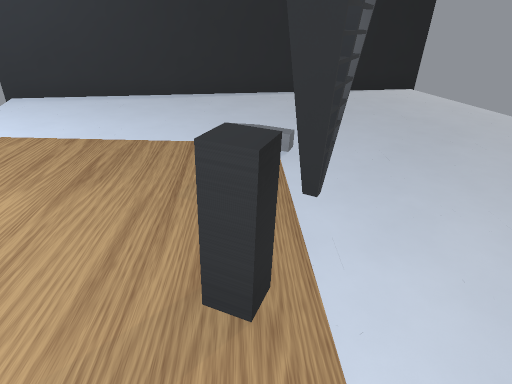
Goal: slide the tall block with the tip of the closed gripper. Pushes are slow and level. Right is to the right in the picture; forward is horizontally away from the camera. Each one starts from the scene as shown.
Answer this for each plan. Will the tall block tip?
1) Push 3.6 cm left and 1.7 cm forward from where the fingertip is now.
Yes.
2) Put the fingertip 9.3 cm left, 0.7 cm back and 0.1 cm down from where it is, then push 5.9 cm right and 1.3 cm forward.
Yes.
